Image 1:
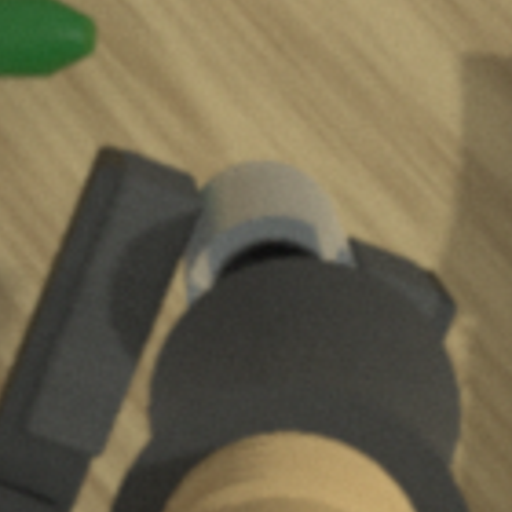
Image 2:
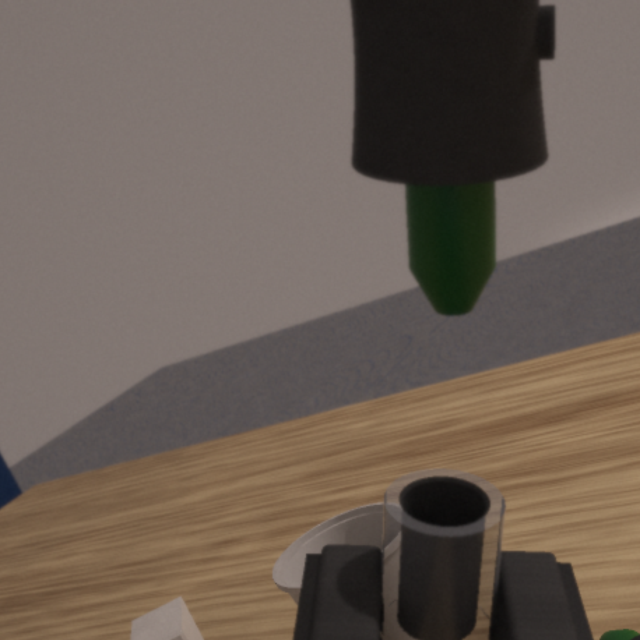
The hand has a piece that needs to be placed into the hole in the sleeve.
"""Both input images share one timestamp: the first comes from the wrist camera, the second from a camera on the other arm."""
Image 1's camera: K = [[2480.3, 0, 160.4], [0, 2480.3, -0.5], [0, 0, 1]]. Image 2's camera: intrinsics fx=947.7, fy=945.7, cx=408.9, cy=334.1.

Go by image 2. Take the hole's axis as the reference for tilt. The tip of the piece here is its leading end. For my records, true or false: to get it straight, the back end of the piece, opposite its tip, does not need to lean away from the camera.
False
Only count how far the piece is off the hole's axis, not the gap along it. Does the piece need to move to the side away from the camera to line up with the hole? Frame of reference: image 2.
No
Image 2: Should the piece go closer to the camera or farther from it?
Closer
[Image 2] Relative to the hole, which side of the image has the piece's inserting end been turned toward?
Right
